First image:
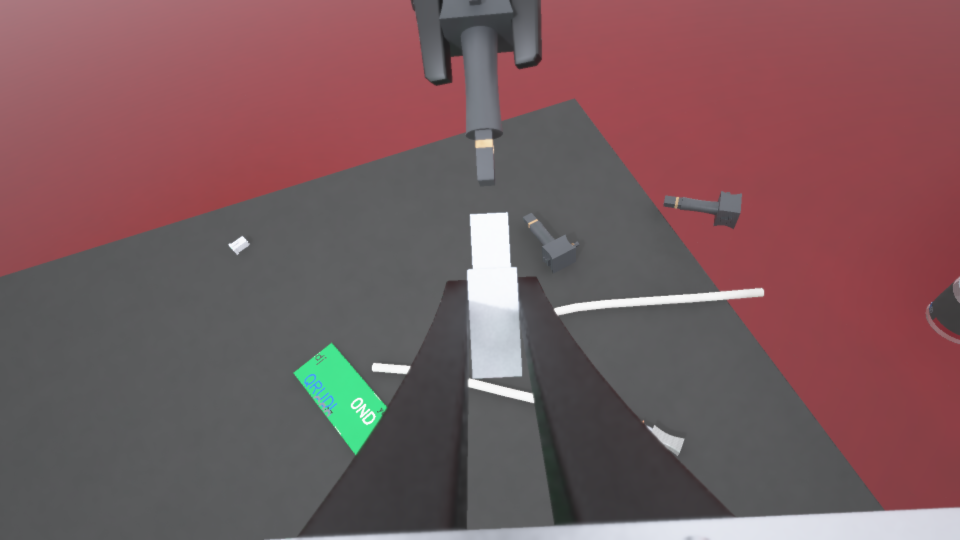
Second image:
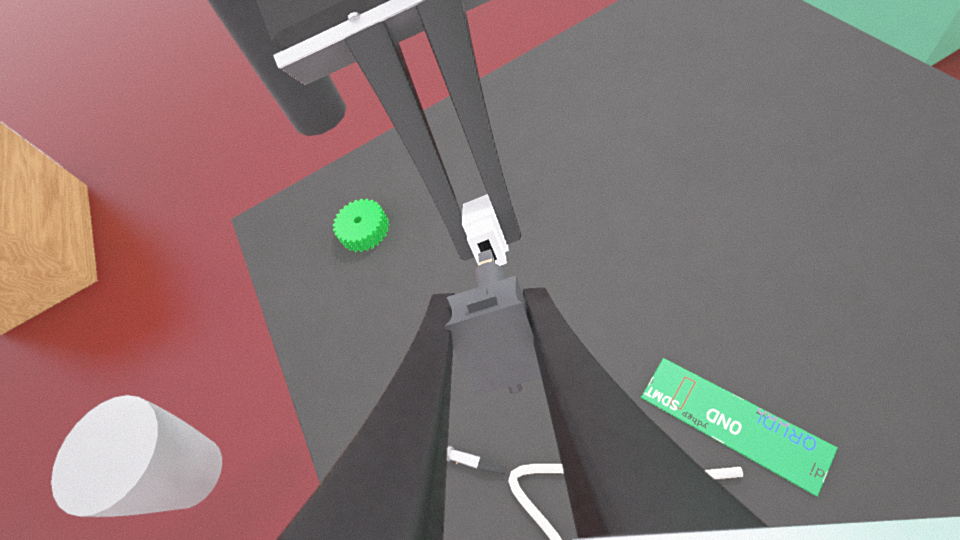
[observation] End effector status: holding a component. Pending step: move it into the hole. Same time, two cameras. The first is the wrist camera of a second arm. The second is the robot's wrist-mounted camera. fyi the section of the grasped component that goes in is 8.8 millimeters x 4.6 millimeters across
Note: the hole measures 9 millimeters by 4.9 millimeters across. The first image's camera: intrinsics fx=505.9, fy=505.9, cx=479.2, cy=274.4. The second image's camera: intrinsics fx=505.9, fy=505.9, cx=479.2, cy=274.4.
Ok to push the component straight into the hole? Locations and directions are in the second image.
Not yet. Turn the component 4° counterclockwise, as seen from its back end. Then slide it straight in.
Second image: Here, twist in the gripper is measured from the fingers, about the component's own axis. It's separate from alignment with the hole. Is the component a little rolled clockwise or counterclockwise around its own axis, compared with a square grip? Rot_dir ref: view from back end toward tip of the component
Counterclockwise
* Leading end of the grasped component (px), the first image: (486, 183)
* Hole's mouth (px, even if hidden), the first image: (488, 217)
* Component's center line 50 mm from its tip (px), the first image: (477, 10)
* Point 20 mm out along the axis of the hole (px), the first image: (485, 147)
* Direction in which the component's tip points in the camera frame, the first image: [0.05, 1.00, -0.03]
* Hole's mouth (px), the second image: (487, 251)
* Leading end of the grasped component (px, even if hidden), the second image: (488, 261)
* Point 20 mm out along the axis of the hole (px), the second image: (489, 273)
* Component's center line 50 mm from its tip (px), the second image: (495, 335)
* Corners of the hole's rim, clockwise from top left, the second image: (476, 243), (488, 238), (497, 259), (485, 264)
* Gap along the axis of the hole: 0.0098 m
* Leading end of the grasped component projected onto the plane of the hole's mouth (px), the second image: (487, 251)
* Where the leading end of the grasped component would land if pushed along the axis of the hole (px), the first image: (488, 217)
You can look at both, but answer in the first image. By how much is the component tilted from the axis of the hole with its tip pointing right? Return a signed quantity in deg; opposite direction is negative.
0
